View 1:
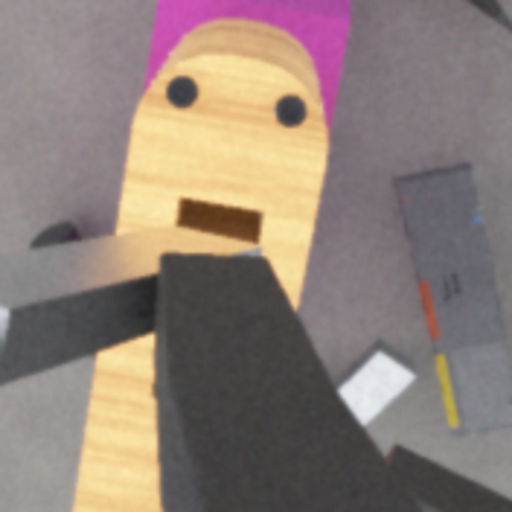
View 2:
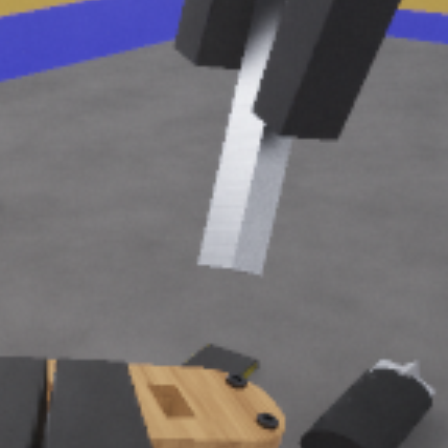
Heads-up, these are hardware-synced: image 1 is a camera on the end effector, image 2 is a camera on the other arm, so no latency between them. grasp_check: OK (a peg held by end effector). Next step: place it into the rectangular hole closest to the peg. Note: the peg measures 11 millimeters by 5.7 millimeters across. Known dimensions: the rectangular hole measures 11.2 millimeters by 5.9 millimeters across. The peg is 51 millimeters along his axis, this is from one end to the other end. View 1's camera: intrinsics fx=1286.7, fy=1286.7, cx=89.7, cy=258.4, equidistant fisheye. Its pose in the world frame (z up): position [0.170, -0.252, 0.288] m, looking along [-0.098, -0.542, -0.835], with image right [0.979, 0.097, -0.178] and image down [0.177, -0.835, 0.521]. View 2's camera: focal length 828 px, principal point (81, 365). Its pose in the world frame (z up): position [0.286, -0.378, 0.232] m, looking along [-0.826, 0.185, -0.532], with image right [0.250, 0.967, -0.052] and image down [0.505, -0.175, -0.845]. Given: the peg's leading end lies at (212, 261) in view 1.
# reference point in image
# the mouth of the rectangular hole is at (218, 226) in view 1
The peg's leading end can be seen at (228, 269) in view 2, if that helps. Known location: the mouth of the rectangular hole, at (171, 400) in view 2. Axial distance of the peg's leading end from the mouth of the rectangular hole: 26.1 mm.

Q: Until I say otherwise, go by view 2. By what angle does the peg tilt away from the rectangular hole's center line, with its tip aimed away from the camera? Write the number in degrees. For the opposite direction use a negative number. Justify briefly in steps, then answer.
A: If it were straight, the peg would be seen about 71° from end-on
It's seen about 93° from end-on
Its tail end leans 93 - 71 = 22° away from the camera, so its tip points toward the camera
Answer: -22
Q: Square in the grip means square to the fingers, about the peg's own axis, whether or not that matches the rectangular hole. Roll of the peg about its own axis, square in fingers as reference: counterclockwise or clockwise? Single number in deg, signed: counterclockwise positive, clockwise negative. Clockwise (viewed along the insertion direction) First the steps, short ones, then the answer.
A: Across its tip, its midline runs from (214, 266) to (243, 273)
Square in the fingers, that would run from (215, 266) to (241, 272)
So it's rolled about 7° clockwise
Answer: -7
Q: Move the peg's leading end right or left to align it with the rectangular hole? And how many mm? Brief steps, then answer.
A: Tip at (228, 269), rectangular hole at (171, 400)
Gap along the axis ≈ 26.1 mm
Pushed straight in, it lands at (187, 401)
Its miss has a component of 15.7 px right
Scale that way ≈ 5.57 px/mm
Offset = 15.7 / 5.57 = 2.8 mm
Answer: left, 2.8 mm
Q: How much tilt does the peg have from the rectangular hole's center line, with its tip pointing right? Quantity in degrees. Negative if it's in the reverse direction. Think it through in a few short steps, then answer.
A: Tip at (228, 269)
20 mm back along its center line: (255, 149)
If it were straight, that would be at (265, 151)
The difference has a component of 9.8 px left
At about 6.31 px/mm, that's 9.8 / 6.31 = 1.6 mm
Its tail end leans asin(1.6 / 20) = 5° that way, so its tip points right
Answer: 5
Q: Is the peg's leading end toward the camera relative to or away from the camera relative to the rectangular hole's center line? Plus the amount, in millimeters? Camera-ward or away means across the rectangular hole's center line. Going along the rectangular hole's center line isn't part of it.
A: away, 1.4 mm
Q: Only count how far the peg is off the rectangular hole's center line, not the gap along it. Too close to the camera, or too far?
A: Too far.
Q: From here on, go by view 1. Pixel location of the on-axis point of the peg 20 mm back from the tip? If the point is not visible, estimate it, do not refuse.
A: (130, 282)
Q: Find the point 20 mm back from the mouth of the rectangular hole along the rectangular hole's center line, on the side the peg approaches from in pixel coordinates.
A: (209, 272)
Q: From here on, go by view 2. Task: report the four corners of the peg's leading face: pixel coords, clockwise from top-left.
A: (197, 264), (231, 268), (261, 275), (226, 270)
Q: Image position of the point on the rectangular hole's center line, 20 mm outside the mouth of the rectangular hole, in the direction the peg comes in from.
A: (201, 300)
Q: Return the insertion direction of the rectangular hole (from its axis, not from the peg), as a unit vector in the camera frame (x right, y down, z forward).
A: [-0.20, 0.86, 0.46]
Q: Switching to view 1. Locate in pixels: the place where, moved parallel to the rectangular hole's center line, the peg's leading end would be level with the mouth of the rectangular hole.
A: (223, 202)
